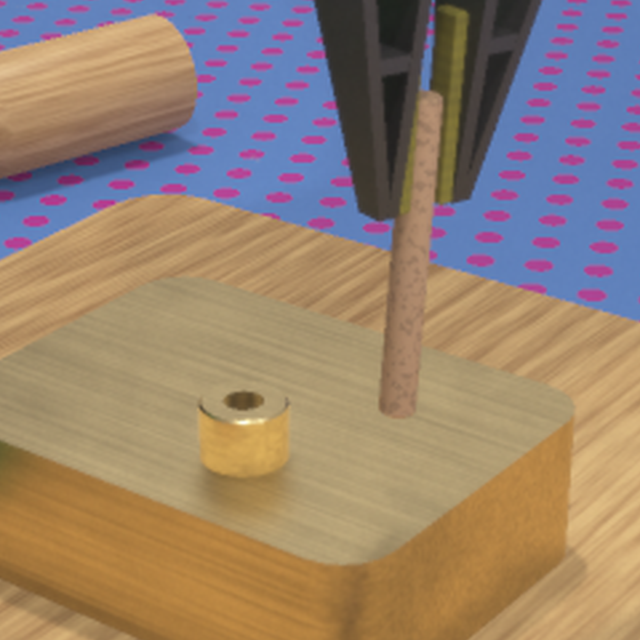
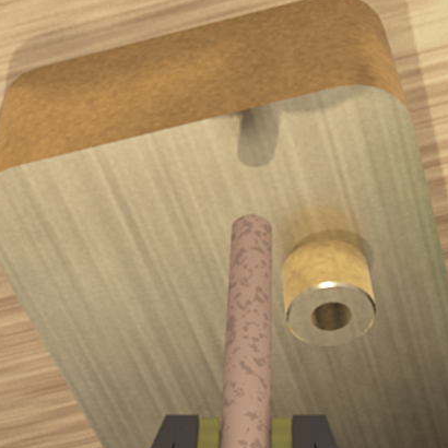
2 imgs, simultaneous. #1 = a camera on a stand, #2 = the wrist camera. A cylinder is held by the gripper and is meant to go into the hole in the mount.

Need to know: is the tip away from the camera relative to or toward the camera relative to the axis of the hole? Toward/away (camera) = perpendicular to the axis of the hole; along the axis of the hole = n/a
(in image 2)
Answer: Toward
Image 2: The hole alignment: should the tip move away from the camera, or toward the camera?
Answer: Away
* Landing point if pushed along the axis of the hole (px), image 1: (396,429)
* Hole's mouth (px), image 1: (243,400)
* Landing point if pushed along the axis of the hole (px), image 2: (250,212)
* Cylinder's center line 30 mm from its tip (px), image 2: (246,407)
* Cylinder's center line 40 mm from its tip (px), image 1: (418,158)
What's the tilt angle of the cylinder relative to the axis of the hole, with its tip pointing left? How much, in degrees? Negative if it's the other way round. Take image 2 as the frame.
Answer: -4
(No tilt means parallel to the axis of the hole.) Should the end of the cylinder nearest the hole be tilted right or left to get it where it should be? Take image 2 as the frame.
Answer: left
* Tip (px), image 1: (396,411)
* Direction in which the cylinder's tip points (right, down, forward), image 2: [0.00, -0.53, 0.85]
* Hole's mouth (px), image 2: (331,316)
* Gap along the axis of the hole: 3.0 mm
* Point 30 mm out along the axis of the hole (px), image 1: (241,220)
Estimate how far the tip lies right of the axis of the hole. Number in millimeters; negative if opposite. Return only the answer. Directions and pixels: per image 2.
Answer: -10.1
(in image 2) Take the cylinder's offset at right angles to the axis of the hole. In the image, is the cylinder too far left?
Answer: Yes
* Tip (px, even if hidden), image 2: (251,227)
